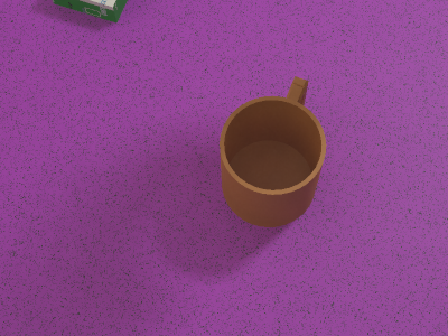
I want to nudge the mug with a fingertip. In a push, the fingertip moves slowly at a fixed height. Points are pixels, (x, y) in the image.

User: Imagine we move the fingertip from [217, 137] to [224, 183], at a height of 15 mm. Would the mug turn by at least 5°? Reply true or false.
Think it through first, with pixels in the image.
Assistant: In the image, it goes mostly down.
The center of mass is at [272, 160]. Projected to the push's height, it's at [271, 170].
The push's line passes left of the center of mass.
Pushing down, left of the center of mass, turns it counterclockwise.
Answer: true
